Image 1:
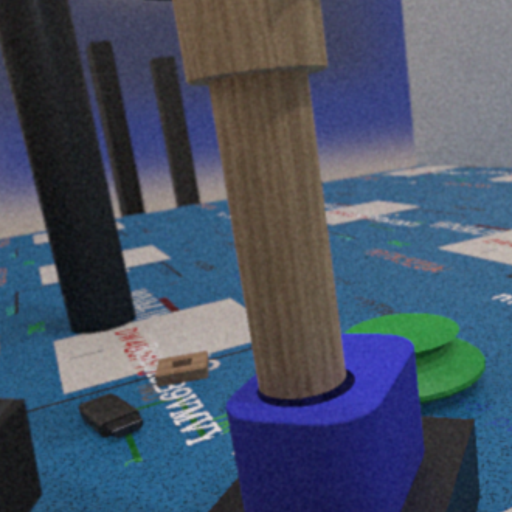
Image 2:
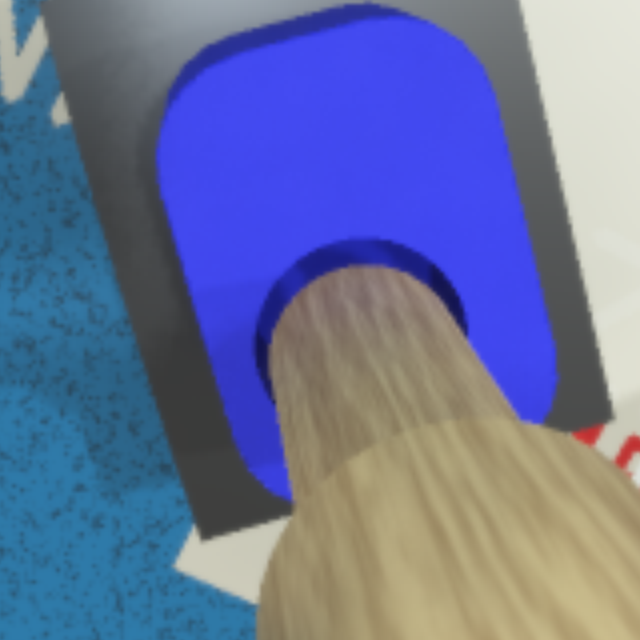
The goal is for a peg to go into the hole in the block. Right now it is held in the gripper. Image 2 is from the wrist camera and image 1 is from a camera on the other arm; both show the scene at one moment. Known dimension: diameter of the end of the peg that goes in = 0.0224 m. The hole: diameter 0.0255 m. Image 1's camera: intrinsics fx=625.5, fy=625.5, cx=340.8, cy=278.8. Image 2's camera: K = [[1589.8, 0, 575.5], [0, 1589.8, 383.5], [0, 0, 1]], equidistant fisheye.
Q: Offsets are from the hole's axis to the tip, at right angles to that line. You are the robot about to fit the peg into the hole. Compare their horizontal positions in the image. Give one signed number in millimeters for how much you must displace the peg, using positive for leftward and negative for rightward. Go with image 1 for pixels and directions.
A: -0.8 mm
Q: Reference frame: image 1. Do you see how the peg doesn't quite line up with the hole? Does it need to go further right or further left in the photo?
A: It needs to go further right.
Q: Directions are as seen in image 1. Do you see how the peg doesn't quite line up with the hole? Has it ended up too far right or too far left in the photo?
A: It's ended up too far left.
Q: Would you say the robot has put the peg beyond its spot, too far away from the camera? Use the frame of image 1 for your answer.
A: No
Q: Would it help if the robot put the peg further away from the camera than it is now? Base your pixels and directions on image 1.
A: Yes
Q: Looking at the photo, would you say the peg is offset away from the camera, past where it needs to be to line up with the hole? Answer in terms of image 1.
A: No
